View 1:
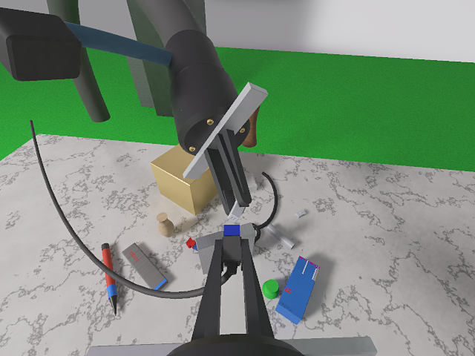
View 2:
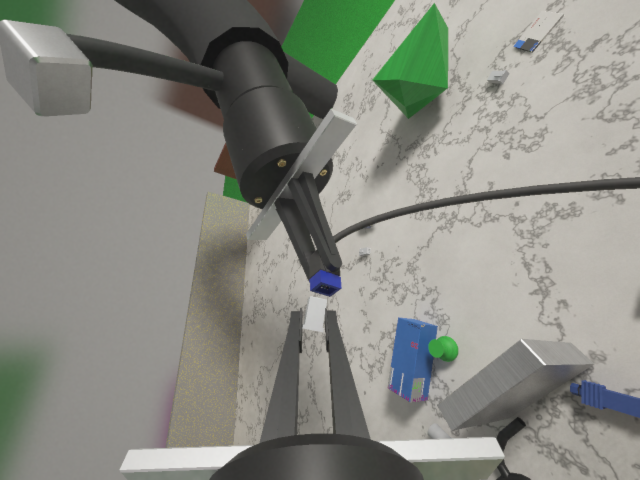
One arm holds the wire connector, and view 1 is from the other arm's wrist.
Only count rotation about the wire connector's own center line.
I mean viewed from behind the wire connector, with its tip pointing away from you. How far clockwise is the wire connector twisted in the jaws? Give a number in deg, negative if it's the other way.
9
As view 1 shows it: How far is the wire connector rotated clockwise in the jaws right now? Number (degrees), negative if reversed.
-9
